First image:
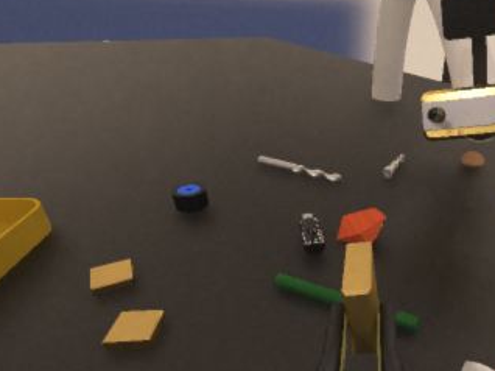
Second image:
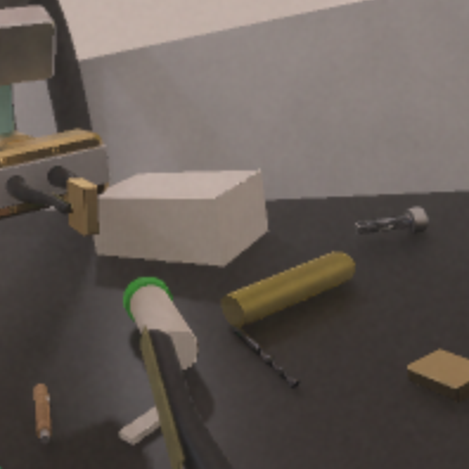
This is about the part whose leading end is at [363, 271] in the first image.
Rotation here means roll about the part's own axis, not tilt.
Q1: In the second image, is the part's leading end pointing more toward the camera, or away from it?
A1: toward
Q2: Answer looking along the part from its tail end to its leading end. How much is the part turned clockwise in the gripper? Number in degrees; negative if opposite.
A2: -7
